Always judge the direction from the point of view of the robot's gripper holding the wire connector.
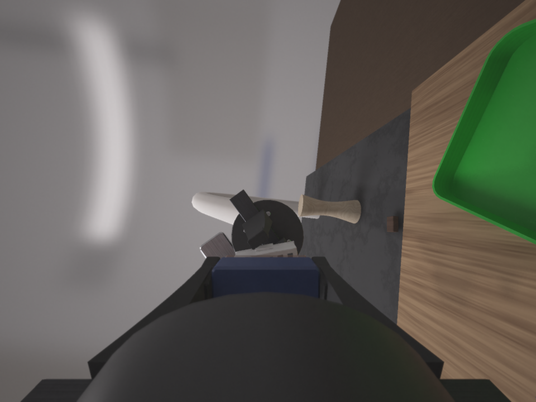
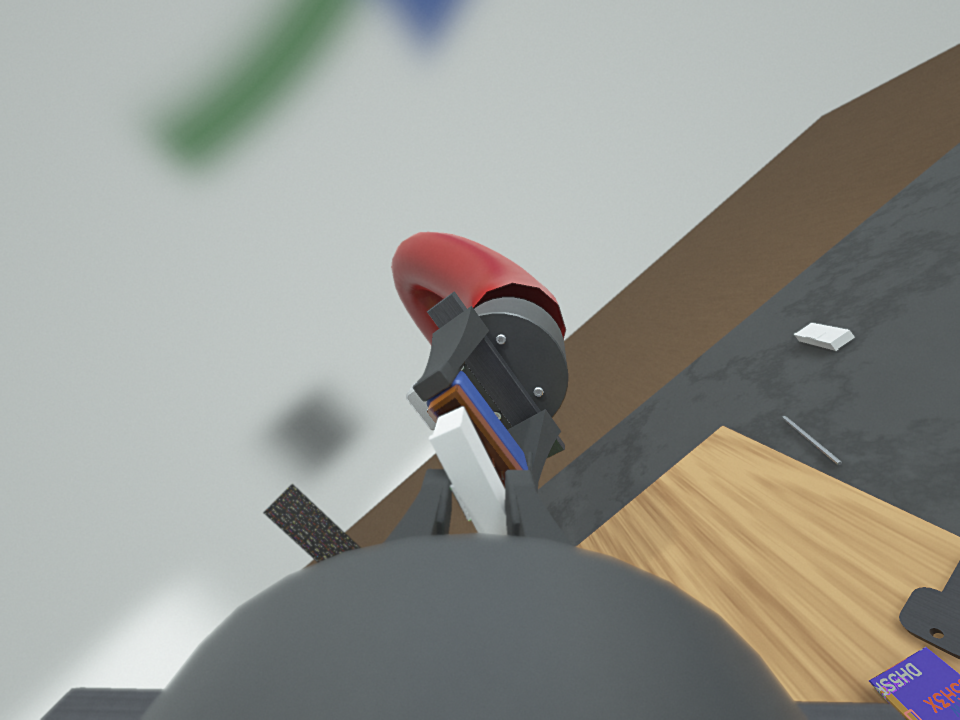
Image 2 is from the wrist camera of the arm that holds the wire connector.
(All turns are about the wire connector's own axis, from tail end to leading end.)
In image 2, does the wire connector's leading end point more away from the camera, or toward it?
away

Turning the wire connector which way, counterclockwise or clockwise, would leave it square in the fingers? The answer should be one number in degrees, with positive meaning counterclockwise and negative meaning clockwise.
-26
